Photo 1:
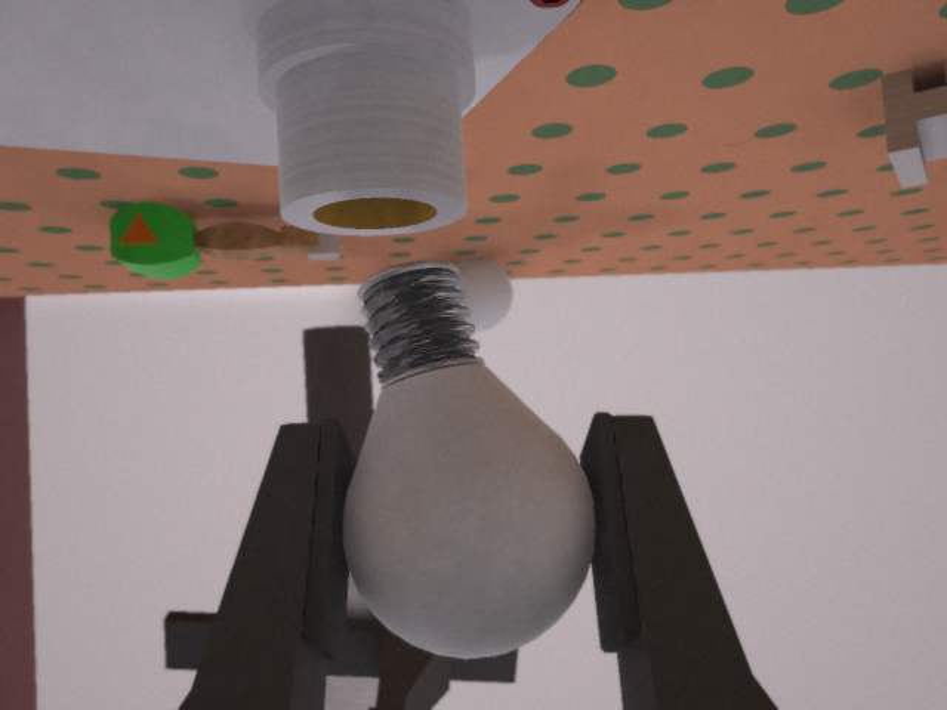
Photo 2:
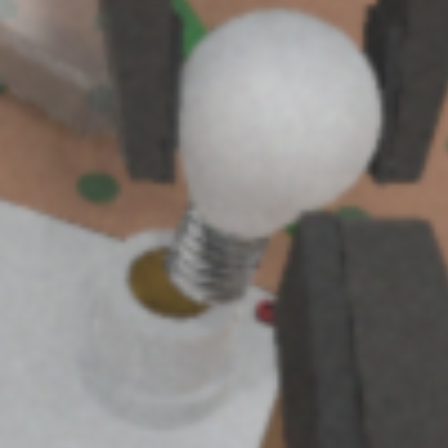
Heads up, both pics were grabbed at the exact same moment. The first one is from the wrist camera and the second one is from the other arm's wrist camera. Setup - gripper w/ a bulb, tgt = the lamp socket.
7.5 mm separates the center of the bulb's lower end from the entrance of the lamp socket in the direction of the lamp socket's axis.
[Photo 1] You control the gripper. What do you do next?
Tilt the bulb's back end 10° to the left and 11° away from the viewer, pivoting on its leading end. Move the bulb 3.7 mm to the left and 4.9 mm toward the viewer. Then push it straight in.
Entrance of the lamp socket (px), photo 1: (375, 214)
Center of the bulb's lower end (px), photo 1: (408, 280)
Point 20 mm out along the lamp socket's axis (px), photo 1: (384, 376)
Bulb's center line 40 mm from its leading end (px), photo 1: (487, 592)
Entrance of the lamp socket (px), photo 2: (173, 282)
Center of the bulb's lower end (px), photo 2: (204, 277)
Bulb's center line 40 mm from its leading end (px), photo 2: (295, 65)
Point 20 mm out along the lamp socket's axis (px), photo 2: (193, 197)
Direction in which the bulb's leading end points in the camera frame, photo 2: [-0.29, 0.82, 0.50]
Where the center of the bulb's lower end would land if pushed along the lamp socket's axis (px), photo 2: (196, 308)
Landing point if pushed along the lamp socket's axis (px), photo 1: (405, 223)

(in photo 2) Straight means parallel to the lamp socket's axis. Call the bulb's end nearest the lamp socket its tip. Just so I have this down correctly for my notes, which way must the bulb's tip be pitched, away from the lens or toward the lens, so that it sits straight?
Away

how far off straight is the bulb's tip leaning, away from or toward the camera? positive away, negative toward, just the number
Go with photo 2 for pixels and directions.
-13°
